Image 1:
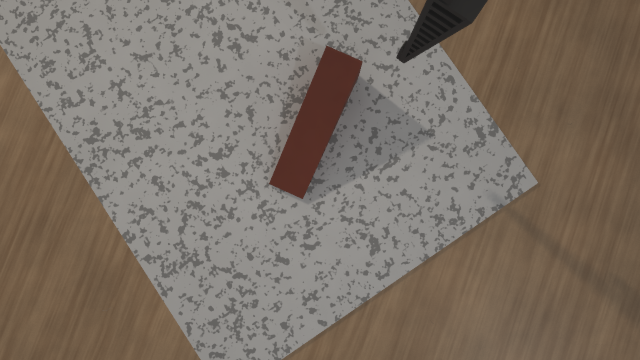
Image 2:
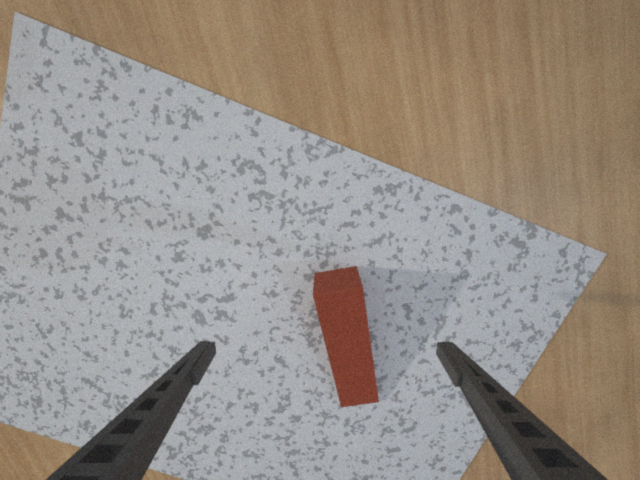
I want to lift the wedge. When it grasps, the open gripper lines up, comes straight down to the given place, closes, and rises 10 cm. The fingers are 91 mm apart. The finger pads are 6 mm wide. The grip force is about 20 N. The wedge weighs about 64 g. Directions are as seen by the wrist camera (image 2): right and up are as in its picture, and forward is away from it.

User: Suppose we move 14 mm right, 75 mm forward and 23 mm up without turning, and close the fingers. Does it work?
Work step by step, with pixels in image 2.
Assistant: Open fingertips: (275, 273) and (413, 273)
Their height above the table: 18 mm
Way in: clear.
The fingers overlap it by 19 mm from their tips.
They meet a corner or a slope.
That's too steep for friction to hold.
Answer: No.

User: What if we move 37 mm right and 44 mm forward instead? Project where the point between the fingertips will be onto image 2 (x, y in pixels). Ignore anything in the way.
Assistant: (390, 319)

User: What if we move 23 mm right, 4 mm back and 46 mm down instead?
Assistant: (383, 466)

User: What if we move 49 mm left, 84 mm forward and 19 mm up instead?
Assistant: (252, 277)

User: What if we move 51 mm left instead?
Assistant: (201, 347)

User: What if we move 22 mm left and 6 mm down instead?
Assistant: (271, 361)

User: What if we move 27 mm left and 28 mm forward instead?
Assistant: (270, 328)
